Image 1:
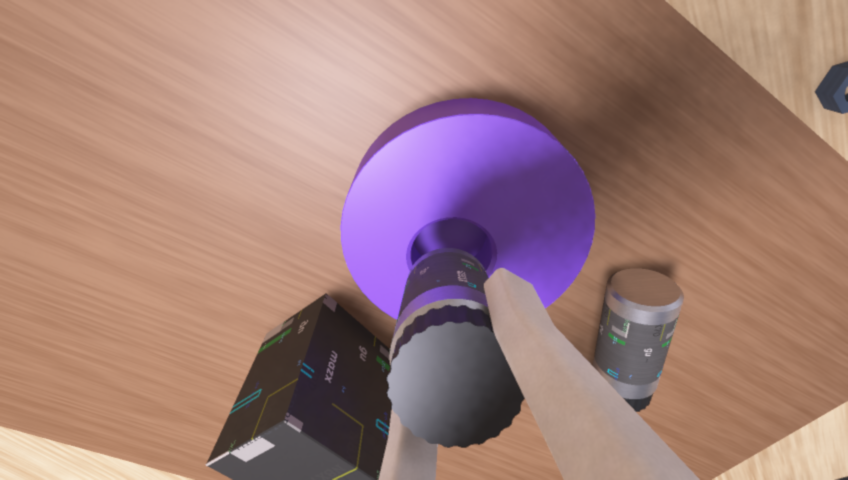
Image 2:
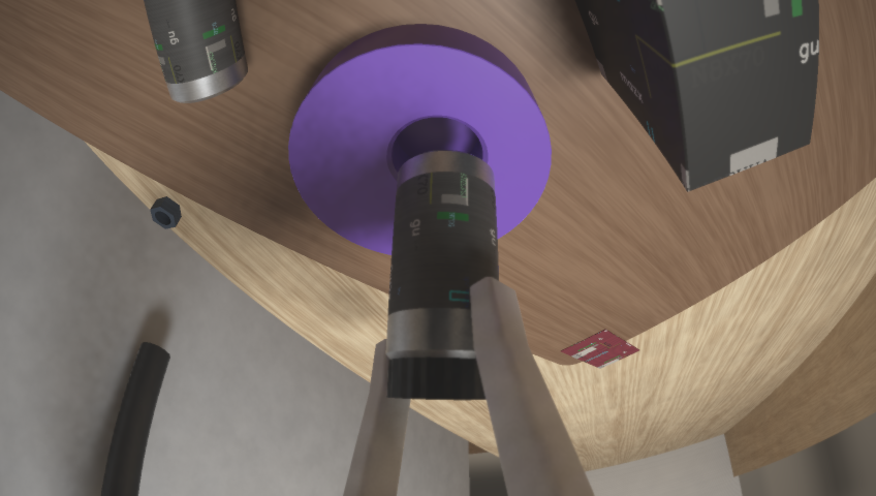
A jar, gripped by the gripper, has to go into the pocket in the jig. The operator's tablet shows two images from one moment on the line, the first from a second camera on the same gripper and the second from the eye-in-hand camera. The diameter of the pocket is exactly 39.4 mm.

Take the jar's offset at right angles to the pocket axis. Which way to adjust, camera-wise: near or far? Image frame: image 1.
Near.
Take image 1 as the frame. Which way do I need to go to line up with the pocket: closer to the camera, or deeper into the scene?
Closer to the camera.
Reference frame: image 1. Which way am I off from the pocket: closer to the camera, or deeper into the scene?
Deeper into the scene.
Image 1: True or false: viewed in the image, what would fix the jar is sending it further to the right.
True
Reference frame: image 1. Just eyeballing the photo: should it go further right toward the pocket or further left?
It should go further right.
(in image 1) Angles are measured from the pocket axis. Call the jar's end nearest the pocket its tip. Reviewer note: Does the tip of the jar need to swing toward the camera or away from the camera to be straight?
The tip needs to swing 19.6° toward the camera.
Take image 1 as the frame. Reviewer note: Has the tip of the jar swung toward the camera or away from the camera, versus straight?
The tip has swung 19.6° away from the camera.
